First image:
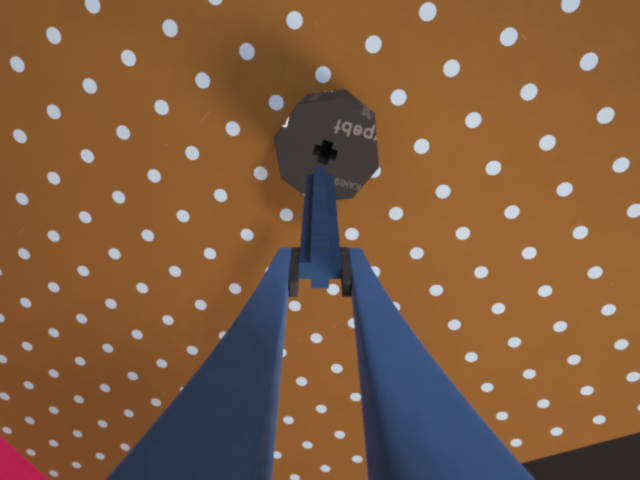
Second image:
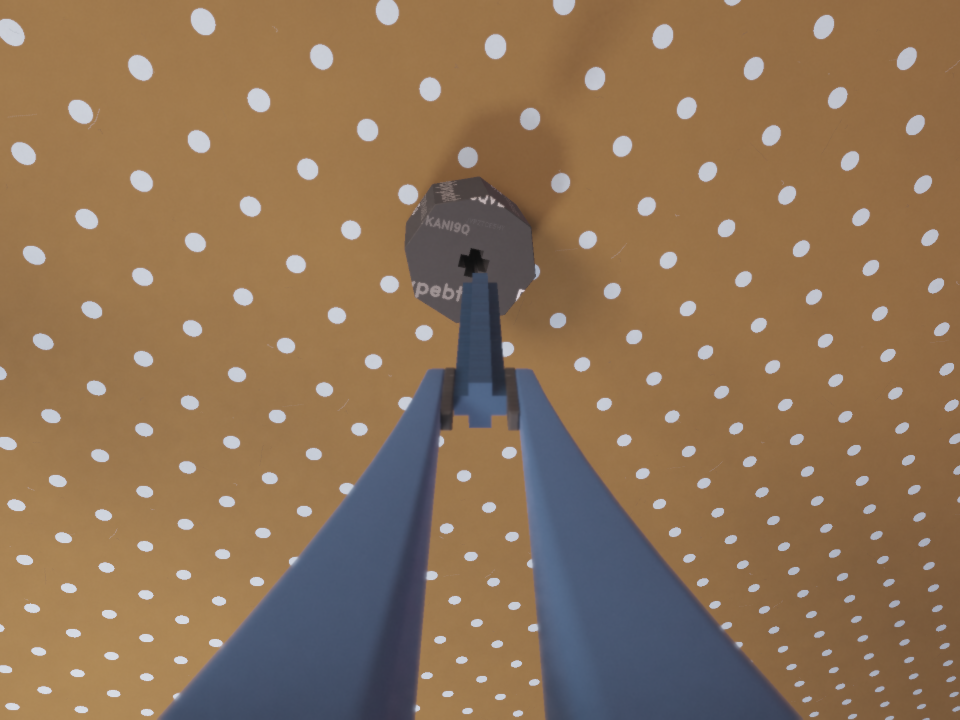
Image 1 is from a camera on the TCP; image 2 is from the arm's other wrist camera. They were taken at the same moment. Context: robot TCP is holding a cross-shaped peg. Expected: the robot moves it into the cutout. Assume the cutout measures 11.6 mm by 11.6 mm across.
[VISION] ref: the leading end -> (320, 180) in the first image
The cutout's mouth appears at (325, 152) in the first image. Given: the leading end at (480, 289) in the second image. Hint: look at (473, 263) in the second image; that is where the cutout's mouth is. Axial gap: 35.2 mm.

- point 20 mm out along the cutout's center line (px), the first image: (321, 163)
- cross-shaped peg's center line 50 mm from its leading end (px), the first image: (320, 232)
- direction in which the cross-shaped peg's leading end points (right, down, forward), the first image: [0.00, -0.45, 0.89]
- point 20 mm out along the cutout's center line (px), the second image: (478, 281)
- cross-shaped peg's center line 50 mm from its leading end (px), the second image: (480, 357)
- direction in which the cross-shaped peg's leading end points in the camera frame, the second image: [0.00, -0.45, 0.89]
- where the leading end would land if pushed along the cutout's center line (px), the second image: (470, 255)
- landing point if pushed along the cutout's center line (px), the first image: (327, 158)
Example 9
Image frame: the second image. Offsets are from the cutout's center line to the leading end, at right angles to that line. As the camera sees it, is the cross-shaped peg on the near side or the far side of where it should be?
the near side
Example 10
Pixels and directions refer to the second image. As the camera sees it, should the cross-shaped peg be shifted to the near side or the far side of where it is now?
the far side
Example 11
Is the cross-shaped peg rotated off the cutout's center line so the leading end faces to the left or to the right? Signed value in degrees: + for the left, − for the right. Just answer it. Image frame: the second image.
-5
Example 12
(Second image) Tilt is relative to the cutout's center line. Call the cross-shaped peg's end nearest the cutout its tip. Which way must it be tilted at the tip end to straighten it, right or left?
left
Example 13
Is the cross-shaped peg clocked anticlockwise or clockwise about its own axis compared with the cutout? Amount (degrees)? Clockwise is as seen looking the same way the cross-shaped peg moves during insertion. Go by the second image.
anticlockwise, 14°
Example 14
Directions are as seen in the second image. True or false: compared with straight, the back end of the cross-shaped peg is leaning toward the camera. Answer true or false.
true
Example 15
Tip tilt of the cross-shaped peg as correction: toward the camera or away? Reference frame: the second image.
As correction, the tip should be tilted 3° toward the camera.
